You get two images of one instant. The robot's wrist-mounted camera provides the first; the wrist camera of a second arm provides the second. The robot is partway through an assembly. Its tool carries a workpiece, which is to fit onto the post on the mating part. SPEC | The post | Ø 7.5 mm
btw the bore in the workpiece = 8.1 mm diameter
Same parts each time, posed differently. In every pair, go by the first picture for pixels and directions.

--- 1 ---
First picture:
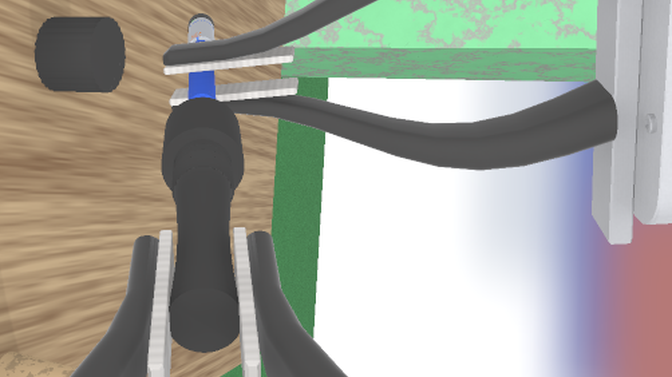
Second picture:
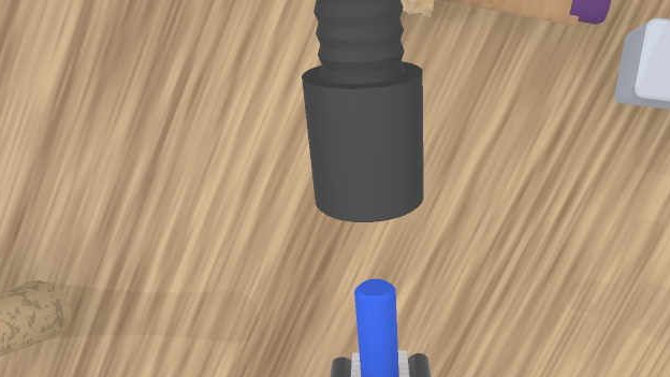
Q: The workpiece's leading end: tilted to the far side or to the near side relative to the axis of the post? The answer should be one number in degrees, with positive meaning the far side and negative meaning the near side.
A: 0
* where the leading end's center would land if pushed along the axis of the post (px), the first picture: (202, 108)
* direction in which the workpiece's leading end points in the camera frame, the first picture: [-0.01, -0.36, 0.93]

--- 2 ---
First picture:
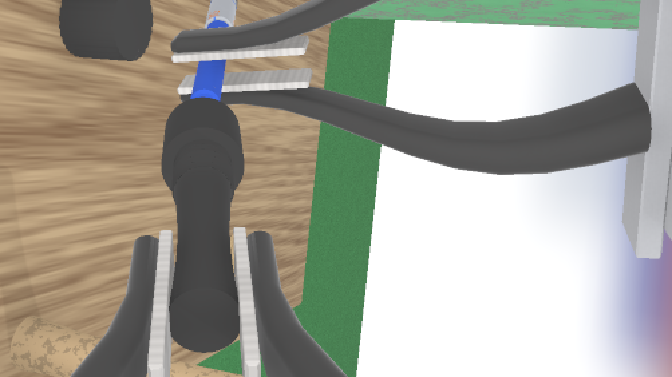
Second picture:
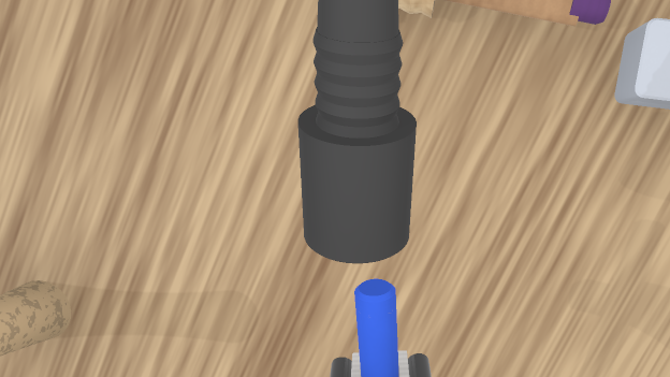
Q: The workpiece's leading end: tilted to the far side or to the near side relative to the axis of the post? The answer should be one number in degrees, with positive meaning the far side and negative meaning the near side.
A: 6
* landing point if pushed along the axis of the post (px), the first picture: (205, 113)
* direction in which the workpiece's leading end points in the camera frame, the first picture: [-0.01, -0.36, 0.93]

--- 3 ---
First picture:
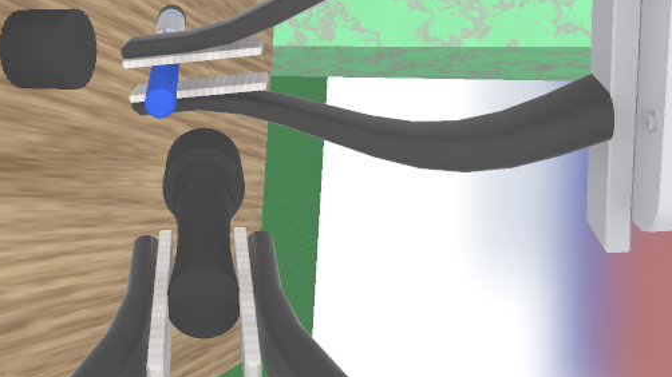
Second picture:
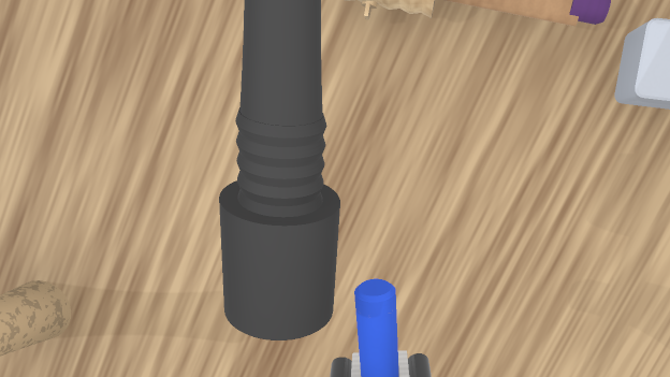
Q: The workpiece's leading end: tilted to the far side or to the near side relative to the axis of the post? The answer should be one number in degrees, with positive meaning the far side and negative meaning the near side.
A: 8
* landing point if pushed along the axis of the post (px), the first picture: (203, 161)
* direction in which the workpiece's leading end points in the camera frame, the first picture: [0.00, -0.23, 0.97]
